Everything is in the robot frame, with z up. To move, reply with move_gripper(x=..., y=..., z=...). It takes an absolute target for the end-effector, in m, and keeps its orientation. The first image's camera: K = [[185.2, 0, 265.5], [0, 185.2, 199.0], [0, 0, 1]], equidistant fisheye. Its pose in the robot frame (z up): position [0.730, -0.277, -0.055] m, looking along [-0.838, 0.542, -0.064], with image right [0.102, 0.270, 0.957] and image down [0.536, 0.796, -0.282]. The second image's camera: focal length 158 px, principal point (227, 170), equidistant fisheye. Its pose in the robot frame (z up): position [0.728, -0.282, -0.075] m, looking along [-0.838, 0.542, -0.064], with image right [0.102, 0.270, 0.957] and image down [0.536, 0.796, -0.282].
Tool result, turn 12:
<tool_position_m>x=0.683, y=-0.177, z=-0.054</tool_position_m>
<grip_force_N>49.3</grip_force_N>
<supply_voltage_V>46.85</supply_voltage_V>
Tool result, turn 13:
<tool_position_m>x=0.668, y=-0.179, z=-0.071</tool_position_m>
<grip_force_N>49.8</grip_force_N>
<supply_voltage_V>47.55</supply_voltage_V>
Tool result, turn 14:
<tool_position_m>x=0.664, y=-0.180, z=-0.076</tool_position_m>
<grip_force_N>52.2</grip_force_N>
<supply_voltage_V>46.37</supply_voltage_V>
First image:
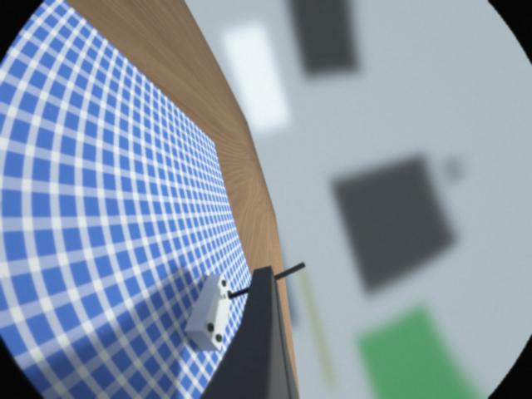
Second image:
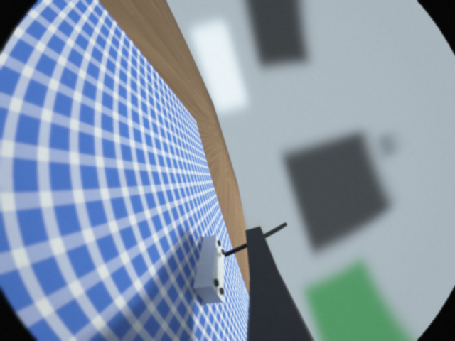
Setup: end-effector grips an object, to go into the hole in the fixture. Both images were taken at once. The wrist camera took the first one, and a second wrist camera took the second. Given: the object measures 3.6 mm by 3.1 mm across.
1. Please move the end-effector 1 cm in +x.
move_gripper(x=0.674, y=-0.180, z=-0.076)
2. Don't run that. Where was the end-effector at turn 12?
x=0.683, y=-0.177, z=-0.054
